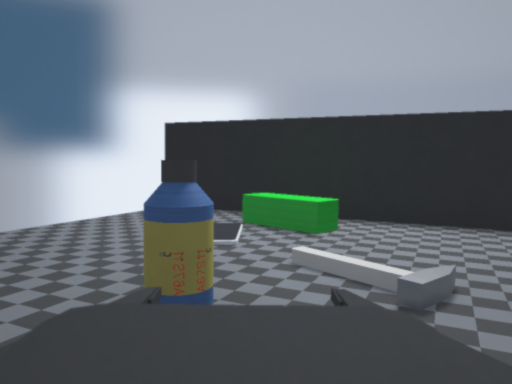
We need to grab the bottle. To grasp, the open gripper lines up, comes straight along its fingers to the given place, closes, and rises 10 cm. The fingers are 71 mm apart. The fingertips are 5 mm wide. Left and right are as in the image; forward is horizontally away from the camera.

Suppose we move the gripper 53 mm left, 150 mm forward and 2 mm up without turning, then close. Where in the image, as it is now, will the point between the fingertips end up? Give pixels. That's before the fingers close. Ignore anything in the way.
(183, 227)

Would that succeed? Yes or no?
Yes

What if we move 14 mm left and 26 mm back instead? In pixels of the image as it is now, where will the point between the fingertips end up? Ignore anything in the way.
(204, 315)

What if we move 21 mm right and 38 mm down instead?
(295, 379)

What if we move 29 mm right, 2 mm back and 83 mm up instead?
(320, 92)

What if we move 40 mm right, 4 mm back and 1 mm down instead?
(342, 298)

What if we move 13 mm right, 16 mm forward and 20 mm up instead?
(276, 238)

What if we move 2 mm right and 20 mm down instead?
(249, 338)

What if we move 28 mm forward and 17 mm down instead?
(247, 308)
